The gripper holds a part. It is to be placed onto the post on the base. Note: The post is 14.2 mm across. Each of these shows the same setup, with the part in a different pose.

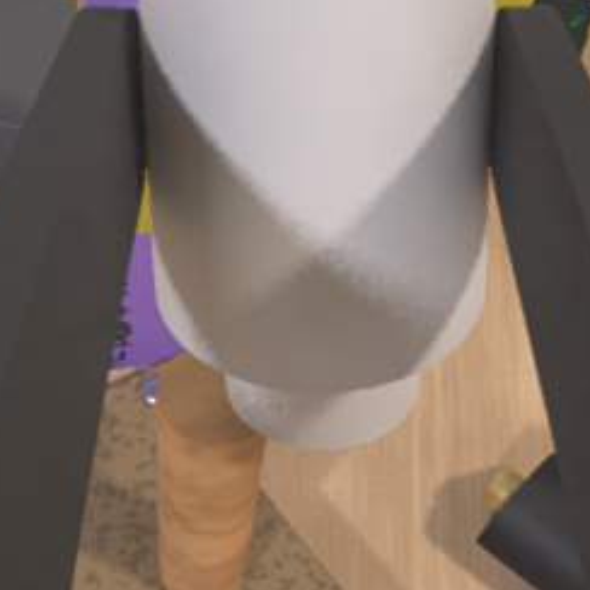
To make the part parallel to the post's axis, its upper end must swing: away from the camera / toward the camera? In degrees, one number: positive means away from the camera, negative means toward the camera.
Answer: -15
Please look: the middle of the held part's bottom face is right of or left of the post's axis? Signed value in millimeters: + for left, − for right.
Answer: -12
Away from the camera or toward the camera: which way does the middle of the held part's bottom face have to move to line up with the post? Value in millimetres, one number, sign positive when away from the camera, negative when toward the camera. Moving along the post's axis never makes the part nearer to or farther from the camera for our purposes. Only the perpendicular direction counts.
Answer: -2
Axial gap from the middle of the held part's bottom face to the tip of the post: 4 mm

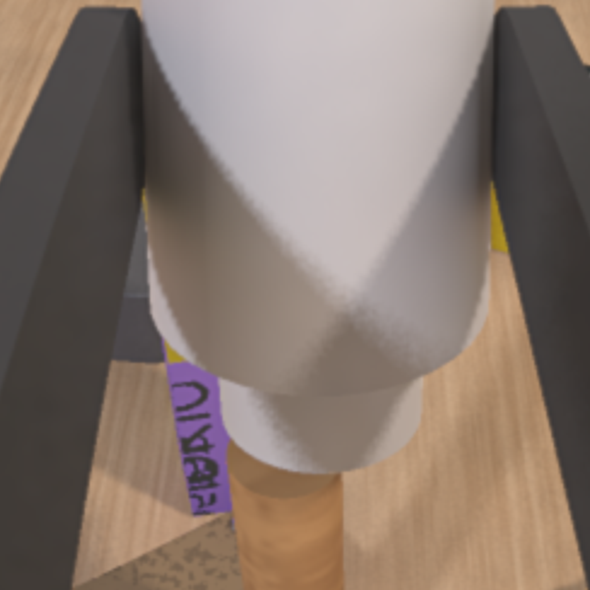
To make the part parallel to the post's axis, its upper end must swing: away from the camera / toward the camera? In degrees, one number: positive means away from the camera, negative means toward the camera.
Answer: -10
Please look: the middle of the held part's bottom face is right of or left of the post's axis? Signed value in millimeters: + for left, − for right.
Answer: -5
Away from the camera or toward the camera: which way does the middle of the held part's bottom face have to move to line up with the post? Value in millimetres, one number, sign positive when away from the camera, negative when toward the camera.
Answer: 2
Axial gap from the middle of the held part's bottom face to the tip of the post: 11 mm

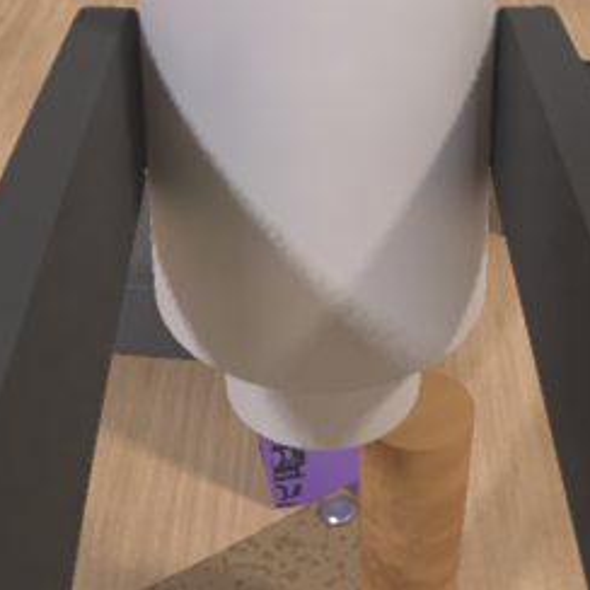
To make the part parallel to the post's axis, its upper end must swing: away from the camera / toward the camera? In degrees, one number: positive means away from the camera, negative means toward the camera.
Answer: 0
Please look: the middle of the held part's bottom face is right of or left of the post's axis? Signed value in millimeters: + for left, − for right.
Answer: 11
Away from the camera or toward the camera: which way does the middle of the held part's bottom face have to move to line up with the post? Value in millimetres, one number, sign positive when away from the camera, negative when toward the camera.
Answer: 1
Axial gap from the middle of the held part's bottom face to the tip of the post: 6 mm

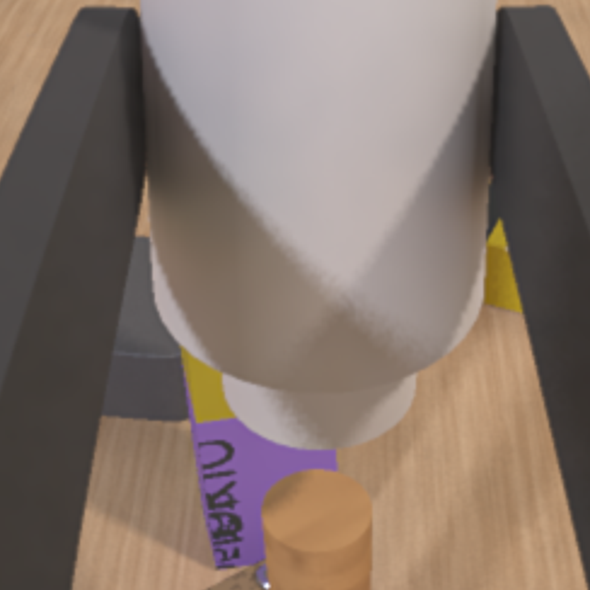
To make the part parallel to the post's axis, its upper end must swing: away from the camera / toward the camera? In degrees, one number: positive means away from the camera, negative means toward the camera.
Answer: 0
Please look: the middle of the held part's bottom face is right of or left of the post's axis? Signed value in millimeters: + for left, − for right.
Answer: -1
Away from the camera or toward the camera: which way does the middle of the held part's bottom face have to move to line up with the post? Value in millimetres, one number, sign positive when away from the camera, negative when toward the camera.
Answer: -3
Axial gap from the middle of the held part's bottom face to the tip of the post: 21 mm

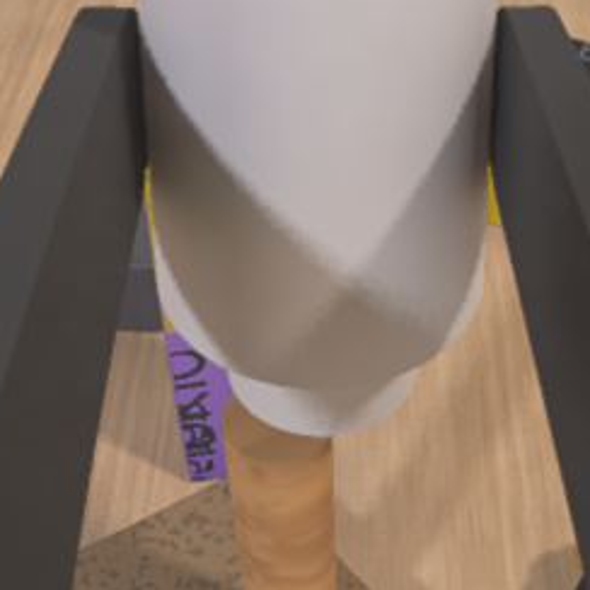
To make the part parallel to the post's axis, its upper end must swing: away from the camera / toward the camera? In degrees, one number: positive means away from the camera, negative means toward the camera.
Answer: 0
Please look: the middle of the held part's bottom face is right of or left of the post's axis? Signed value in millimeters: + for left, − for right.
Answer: -6
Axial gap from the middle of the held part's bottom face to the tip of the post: 11 mm

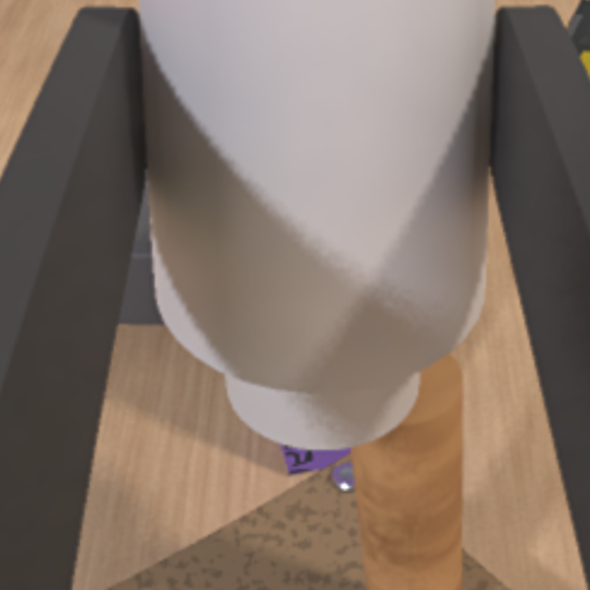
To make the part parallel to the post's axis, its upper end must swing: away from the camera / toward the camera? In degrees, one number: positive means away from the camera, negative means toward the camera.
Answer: -3
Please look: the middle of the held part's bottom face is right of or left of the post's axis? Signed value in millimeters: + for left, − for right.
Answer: 10
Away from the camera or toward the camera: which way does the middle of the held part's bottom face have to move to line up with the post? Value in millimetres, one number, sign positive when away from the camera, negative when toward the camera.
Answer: 0
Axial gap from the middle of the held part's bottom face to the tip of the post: 1 mm
